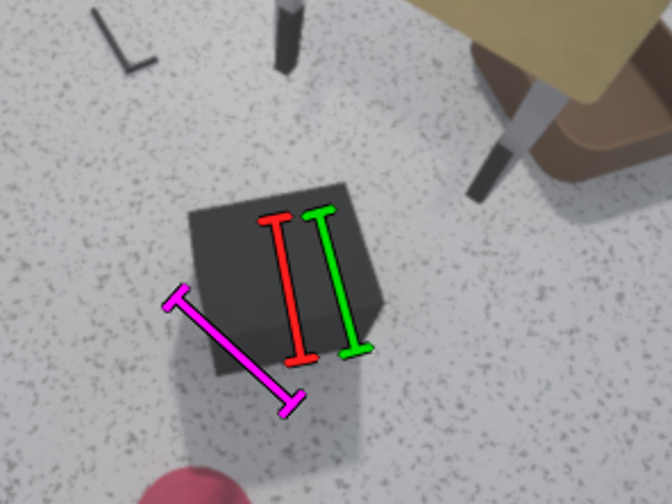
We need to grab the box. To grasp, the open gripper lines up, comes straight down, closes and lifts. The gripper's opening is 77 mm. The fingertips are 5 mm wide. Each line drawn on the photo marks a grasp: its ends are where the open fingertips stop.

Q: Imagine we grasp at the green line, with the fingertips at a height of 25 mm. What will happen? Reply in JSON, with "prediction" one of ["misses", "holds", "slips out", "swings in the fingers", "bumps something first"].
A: {"prediction": "holds"}
